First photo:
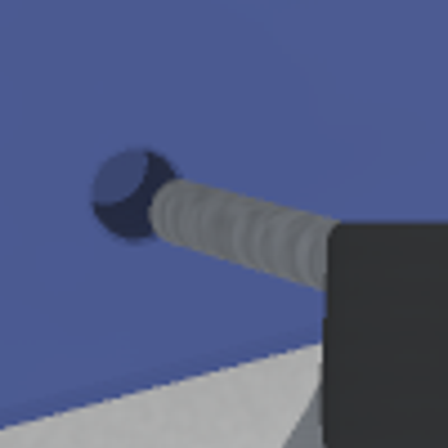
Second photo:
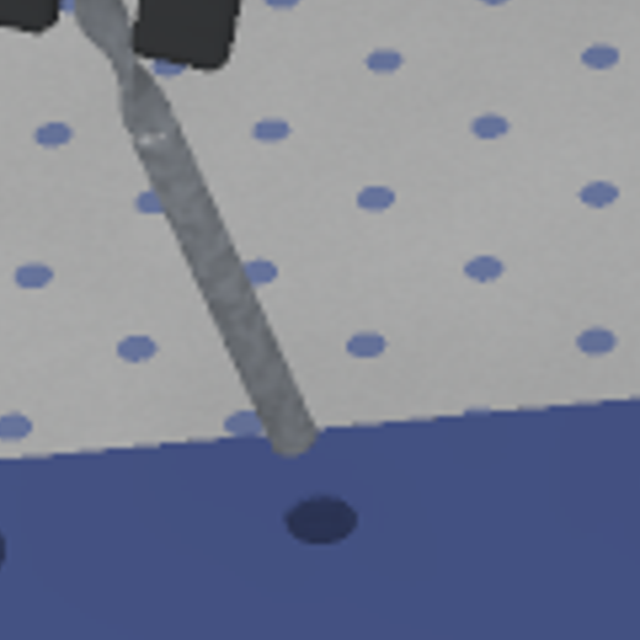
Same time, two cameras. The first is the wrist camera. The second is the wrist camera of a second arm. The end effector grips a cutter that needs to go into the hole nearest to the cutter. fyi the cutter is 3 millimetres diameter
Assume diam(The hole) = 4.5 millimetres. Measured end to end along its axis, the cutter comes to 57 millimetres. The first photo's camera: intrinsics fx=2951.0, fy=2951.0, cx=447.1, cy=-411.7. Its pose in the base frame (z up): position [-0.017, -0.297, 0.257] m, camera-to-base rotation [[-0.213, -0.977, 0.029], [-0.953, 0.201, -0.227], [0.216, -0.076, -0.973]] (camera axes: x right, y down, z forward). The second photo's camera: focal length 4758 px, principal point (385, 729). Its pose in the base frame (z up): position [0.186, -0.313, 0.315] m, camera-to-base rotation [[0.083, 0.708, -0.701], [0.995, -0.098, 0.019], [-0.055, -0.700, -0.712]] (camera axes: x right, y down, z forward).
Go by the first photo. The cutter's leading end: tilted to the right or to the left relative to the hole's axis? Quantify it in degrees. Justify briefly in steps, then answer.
Leading end at (176, 211)
10 mm back along its center line: (263, 235)
If it were straight, that would be at (205, 239)
The difference has a component of 59.4 px to the right
At about 22.12 px/mm, that's 59.4 / 22.12 = 2.7 mm
Its rear end leans asin(2.7 / 10) = 16° that way, so its leading end points to the left
Answer: 16° left
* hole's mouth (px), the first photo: (136, 195)
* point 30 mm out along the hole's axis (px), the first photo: (221, 287)
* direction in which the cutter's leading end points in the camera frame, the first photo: [-0.47, 0.07, 0.88]
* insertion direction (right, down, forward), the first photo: [-0.22, 0.08, 0.97]
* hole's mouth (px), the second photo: (322, 517)
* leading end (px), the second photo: (296, 443)
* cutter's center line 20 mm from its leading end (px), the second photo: (187, 203)
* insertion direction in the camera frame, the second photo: [0.05, 0.70, 0.71]
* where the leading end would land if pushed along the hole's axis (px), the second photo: (303, 516)
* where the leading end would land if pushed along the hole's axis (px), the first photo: (160, 194)
